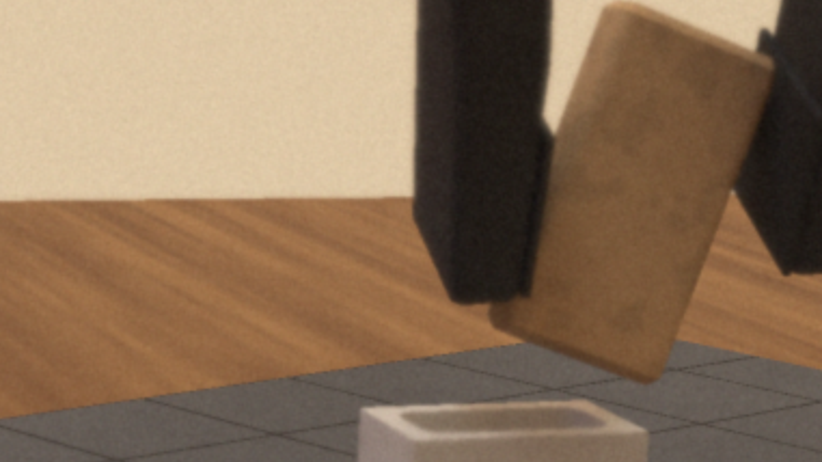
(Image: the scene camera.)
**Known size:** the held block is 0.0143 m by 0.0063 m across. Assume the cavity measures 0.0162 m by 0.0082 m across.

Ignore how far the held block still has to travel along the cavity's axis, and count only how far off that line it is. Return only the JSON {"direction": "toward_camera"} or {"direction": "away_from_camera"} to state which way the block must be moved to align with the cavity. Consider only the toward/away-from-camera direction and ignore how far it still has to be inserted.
{"direction": "toward_camera"}

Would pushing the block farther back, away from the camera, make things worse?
Yes

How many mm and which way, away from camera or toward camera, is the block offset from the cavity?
2.2 mm away from the camera.

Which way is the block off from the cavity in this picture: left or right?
right

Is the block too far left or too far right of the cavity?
right

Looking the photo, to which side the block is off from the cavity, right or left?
Right

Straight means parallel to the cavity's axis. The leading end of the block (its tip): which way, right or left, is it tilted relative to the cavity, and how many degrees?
Left, 18°

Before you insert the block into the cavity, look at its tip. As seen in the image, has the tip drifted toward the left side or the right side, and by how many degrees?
The left side, 18 degrees

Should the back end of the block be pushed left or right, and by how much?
Left, 18°

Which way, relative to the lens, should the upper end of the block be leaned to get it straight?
Toward the lens
